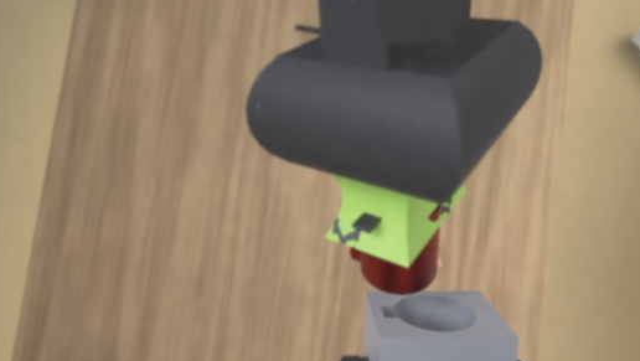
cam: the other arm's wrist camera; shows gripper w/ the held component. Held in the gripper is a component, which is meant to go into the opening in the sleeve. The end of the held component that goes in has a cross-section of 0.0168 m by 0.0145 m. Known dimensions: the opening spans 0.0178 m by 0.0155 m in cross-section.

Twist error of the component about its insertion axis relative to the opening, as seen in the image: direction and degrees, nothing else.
clockwise 36.2°
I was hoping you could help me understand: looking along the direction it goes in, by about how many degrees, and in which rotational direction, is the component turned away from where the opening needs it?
36.2° clockwise
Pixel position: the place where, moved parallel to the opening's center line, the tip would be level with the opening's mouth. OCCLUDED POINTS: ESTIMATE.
(396,311)
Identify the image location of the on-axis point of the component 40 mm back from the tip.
(402,68)
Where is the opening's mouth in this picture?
(434,312)
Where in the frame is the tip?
(398,269)
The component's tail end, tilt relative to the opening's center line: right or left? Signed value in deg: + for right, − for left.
0.3
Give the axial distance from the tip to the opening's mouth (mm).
8.7 mm
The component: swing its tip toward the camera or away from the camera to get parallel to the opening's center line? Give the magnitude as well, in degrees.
toward, 19.6 deg
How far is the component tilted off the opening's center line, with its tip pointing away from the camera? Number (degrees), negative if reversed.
19.6
